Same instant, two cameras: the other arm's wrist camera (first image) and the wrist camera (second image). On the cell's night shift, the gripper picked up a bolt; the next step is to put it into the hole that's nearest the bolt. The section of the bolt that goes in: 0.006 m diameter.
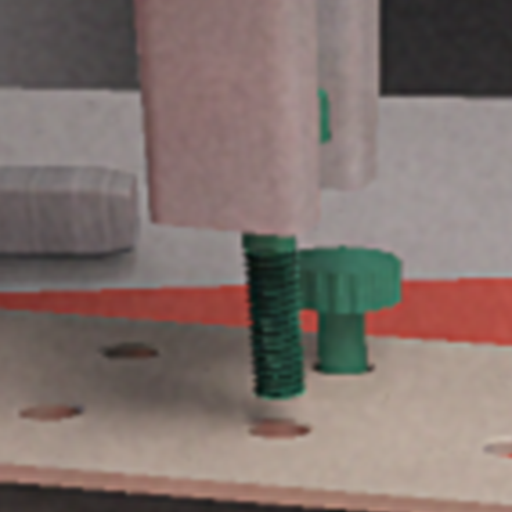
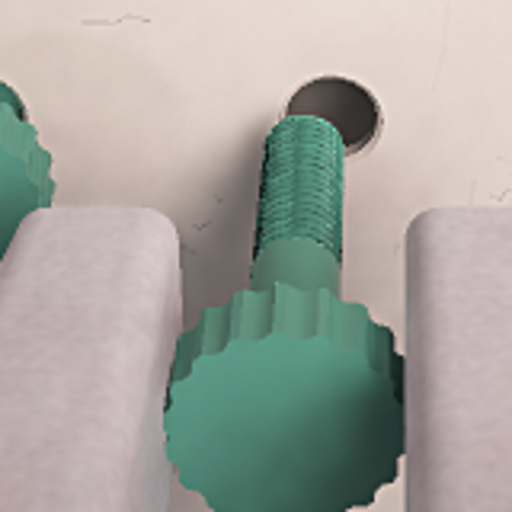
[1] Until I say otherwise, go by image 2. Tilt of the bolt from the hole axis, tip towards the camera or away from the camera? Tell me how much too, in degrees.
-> towards, 1°
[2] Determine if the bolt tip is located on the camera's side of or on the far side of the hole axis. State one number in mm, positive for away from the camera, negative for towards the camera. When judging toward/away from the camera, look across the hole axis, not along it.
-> +0.4
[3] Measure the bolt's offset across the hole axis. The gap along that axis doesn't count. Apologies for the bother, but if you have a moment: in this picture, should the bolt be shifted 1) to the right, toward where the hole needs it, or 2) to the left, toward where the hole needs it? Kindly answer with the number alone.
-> 1
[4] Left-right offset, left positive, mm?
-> 1.8 mm
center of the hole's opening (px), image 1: x=279, y=428
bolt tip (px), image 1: x=279, y=393
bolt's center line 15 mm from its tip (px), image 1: x=270, y=253
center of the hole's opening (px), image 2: x=331, y=121
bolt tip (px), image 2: x=304, y=147
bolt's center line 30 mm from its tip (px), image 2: x=286, y=420
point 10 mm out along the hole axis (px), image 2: x=327, y=192
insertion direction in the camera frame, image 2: [0.00, -0.43, 0.90]
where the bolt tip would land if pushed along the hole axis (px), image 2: x=305, y=125
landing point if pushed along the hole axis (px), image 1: x=281, y=423
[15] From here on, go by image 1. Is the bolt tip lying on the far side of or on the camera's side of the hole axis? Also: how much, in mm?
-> far side, 1.9 mm
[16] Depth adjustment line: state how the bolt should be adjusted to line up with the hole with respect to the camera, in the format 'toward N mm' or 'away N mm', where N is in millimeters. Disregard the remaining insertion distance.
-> toward 1.9 mm
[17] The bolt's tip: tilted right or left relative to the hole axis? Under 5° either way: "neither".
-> neither
